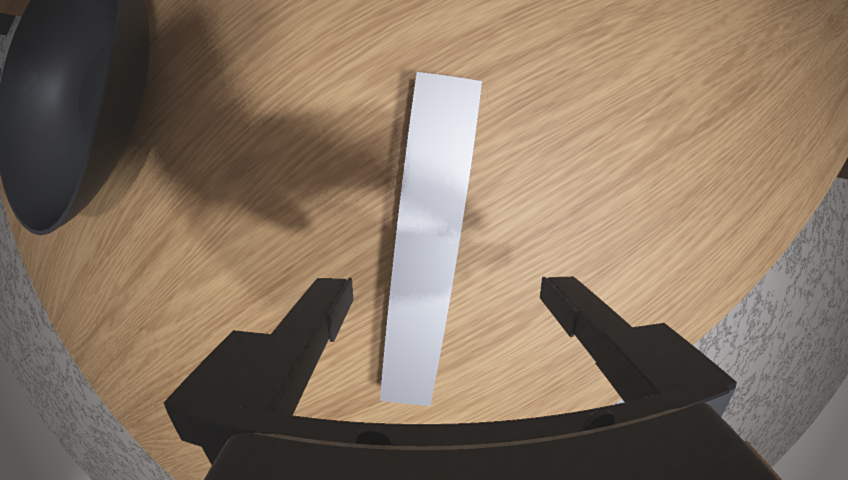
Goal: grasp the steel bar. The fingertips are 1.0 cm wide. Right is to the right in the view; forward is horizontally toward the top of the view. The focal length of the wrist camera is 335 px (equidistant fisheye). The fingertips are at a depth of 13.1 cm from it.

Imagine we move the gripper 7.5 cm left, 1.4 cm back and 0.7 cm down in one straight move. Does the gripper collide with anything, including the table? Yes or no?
No

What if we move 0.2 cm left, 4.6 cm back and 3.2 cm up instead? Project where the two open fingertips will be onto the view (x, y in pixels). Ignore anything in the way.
[344, 430] and [542, 425]

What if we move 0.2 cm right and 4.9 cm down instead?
[374, 254] and [514, 254]

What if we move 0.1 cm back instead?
[353, 290] and [540, 288]

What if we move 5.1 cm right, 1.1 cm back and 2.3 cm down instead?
[472, 292] and [612, 287]
